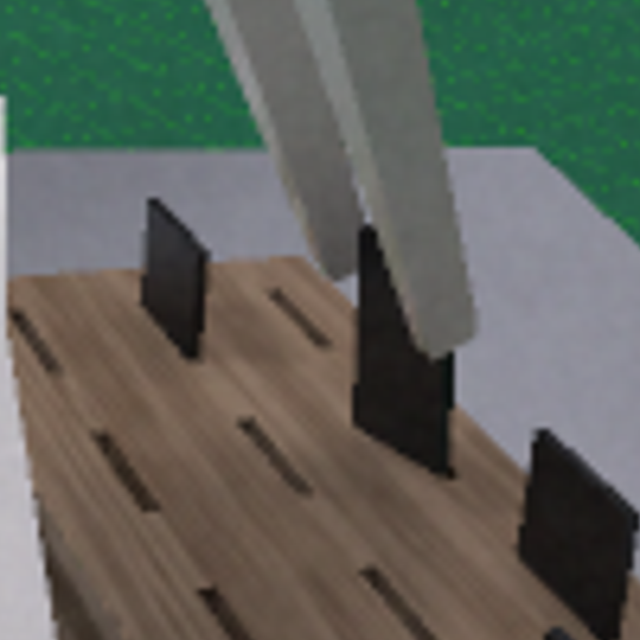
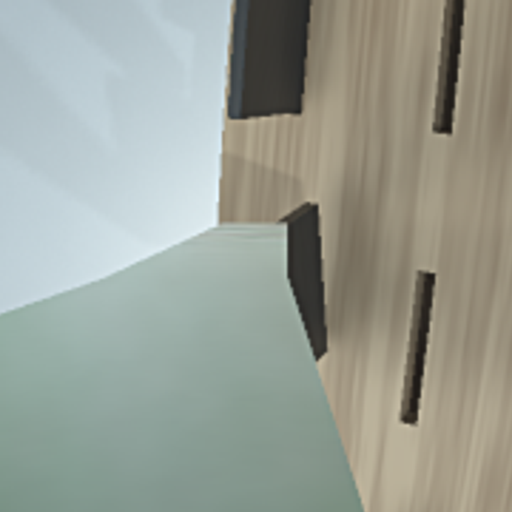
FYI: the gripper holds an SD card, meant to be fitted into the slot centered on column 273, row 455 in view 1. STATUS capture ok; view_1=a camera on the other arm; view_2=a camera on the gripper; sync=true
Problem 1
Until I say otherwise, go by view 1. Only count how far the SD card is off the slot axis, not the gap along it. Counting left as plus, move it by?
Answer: 18 mm

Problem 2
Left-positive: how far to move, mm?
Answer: 18 mm

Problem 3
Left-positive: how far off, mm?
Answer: -18 mm

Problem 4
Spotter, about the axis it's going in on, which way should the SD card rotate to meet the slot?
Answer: Clockwise

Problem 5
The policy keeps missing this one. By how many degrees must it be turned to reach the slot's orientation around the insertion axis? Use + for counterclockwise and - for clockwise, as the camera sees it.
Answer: -5°

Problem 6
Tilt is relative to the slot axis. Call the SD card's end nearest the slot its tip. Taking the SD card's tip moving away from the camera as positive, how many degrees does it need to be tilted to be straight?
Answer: 8°

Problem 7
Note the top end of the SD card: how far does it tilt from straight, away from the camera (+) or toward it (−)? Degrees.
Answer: 8°

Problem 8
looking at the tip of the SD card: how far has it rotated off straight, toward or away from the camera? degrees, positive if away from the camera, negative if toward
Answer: -8°

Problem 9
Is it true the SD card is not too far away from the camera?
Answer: Yes

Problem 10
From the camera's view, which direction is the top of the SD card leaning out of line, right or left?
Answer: Left

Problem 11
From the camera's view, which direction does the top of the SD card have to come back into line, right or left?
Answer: Right
